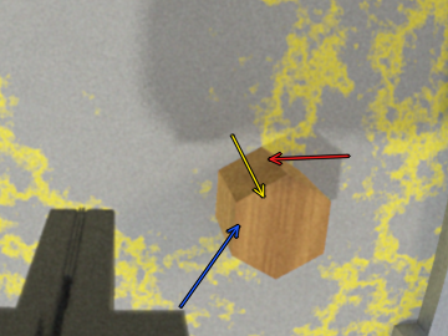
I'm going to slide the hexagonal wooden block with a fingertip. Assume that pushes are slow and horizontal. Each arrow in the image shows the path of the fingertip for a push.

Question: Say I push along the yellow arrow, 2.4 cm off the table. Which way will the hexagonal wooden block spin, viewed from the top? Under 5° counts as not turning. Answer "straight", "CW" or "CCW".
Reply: straight
